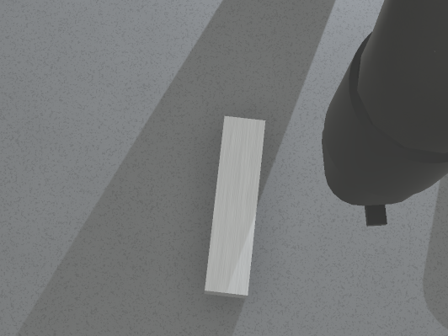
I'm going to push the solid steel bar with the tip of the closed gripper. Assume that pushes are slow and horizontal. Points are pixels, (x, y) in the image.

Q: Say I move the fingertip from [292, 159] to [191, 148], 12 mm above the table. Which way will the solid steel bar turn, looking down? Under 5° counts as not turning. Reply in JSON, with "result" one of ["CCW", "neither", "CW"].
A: {"result": "CCW"}

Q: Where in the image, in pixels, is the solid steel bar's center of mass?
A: [234, 206]

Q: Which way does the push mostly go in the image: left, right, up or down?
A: left
